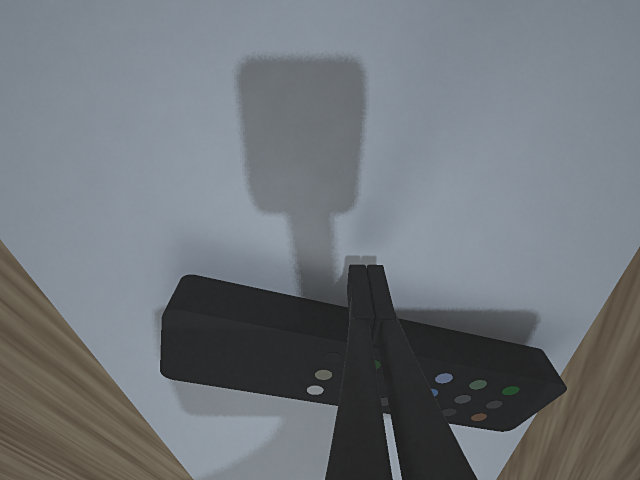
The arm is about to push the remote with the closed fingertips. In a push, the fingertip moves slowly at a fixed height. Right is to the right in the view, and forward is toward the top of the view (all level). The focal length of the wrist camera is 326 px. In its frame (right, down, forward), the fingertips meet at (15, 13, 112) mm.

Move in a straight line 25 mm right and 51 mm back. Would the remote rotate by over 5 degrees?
Yes
